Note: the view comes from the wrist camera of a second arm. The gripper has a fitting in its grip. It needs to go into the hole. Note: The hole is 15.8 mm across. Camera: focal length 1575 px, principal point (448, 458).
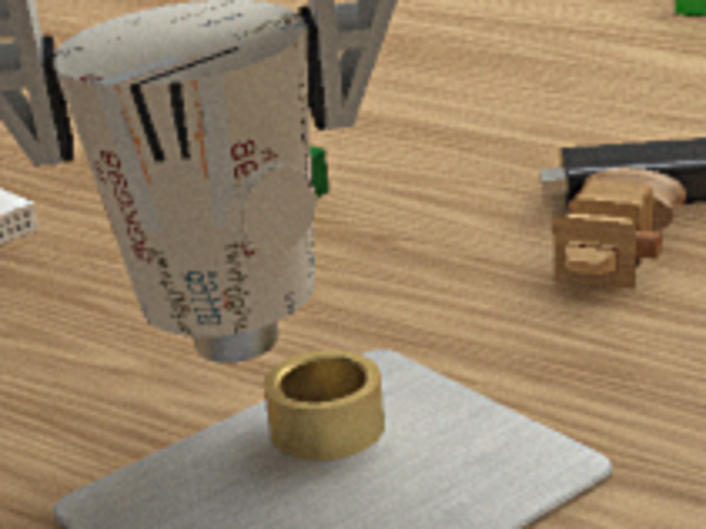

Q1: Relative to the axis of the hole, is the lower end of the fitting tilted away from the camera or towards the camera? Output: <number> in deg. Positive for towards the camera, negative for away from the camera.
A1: 0
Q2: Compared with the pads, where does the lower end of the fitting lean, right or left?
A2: Right
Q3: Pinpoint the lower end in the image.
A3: (237, 342)
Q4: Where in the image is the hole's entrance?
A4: (321, 378)
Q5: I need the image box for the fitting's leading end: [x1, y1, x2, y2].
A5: [197, 323, 277, 363]
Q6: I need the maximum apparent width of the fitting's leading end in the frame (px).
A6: 81 px
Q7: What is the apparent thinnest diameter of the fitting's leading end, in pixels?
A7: 37 px
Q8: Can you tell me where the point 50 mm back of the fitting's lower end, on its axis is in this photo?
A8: (185, 69)
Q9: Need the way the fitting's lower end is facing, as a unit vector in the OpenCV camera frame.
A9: [0.09, 0.83, 0.54]
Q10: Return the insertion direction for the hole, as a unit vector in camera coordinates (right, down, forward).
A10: [0.06, 0.84, 0.54]
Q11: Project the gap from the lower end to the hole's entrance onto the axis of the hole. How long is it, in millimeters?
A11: 8.1 mm
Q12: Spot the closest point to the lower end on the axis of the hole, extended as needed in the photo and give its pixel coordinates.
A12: (317, 338)
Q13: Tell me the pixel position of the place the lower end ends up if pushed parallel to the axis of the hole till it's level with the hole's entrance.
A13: (243, 382)
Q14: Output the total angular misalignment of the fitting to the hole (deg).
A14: 2°
